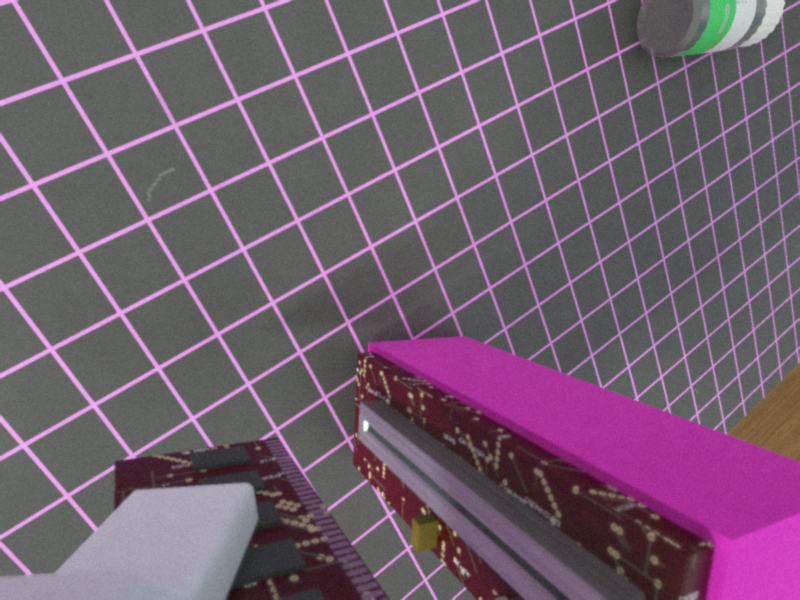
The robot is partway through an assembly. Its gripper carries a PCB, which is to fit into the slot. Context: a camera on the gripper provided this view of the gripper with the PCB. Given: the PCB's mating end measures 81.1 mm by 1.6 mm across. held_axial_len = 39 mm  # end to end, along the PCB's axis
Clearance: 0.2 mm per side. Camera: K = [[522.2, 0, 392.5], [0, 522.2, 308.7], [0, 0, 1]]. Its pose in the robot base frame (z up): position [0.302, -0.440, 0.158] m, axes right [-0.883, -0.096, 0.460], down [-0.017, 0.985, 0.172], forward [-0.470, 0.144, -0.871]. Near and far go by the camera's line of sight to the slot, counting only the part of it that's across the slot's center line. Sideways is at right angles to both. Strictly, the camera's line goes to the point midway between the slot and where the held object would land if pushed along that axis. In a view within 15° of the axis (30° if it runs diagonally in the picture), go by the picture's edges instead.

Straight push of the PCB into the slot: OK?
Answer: Yes. It's lined up and straight, so guide it straight in.

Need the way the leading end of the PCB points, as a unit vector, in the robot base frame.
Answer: [-1.00, -0.05, 0.00]

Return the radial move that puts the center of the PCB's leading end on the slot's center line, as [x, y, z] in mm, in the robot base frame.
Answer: [0.0, 0.0, 0.0]
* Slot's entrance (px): (440, 493)
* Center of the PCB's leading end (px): (332, 519)
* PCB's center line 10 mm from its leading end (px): (283, 530)
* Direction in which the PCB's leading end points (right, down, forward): [0.89, -0.03, 0.46]
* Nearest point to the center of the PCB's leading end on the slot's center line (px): (332, 519)
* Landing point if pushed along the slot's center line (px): (441, 494)
